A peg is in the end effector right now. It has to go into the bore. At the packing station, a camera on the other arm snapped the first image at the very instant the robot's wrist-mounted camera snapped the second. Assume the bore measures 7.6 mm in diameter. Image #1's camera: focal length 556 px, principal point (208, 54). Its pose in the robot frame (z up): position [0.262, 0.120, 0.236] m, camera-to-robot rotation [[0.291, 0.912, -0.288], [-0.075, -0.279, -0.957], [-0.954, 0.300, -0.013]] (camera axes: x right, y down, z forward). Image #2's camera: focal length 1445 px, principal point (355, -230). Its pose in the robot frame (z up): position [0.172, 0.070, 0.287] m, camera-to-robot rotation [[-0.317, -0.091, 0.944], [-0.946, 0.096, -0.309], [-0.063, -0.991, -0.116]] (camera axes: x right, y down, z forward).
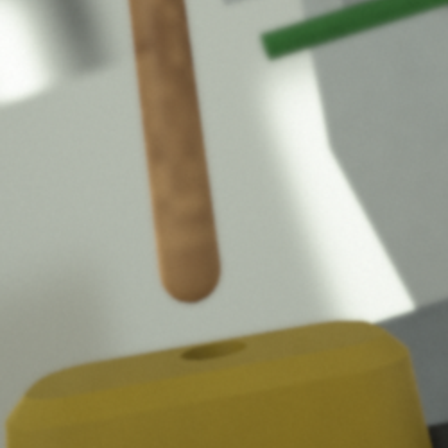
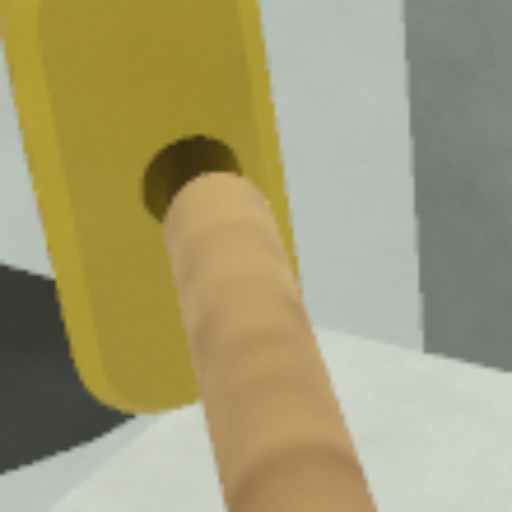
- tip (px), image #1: (194, 302)
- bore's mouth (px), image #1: (213, 350)
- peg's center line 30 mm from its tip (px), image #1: (163, 51)
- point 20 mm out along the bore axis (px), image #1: (188, 171)
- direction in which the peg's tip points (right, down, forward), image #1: [0.14, 0.97, -0.21]
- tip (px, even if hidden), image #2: (211, 199)
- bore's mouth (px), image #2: (191, 182)
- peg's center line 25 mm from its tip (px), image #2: (281, 444)
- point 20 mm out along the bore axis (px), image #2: (263, 343)
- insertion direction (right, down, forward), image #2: [-0.32, -0.23, 0.92]
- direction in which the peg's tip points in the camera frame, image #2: [-0.25, -0.26, 0.93]
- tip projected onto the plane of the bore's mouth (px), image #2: (194, 163)
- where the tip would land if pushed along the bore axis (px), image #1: (200, 351)
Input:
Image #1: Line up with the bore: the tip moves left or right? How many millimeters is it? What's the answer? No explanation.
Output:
right, 1.5 mm
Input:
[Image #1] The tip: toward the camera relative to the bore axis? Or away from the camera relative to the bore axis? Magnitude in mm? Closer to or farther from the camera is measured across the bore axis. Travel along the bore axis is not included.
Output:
away, 0.4 mm
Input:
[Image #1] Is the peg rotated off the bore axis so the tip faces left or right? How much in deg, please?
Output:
left, 1°
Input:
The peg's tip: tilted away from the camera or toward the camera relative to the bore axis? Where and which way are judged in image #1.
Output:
away
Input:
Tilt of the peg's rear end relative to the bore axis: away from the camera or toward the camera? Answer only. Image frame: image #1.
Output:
toward
